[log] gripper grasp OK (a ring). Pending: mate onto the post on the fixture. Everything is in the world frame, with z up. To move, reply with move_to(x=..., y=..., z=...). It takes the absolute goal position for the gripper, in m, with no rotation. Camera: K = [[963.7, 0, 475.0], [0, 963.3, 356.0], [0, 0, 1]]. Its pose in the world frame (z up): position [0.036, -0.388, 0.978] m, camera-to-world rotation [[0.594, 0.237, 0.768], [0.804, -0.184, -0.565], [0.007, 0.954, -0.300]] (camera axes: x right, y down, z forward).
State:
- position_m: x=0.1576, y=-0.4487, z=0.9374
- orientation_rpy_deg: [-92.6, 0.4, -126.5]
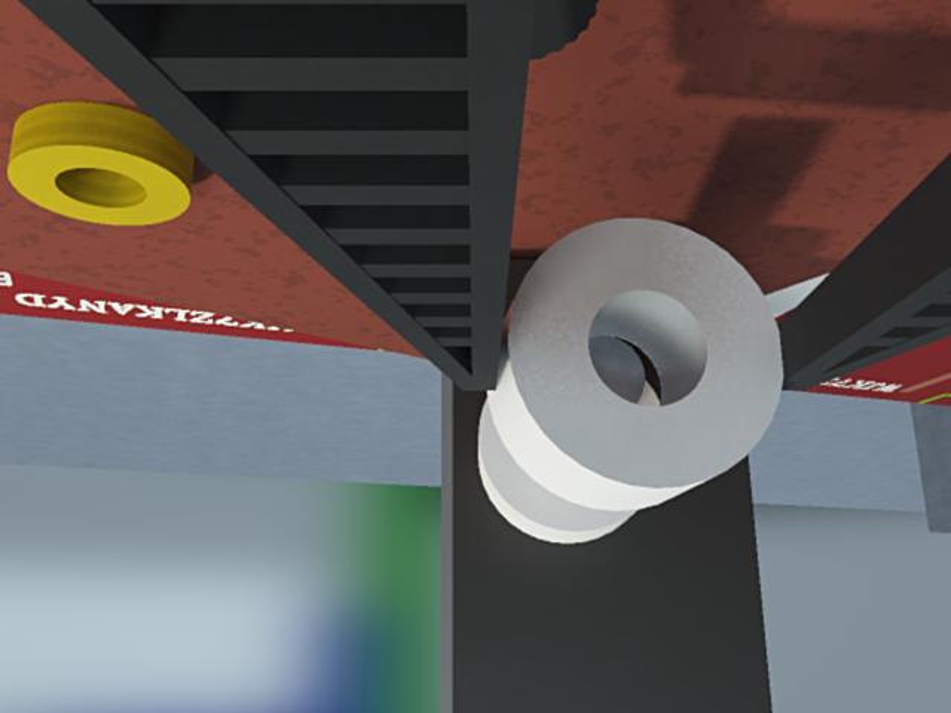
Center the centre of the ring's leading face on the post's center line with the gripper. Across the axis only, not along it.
move_to(x=0.1571, y=-0.4494, z=0.9345)
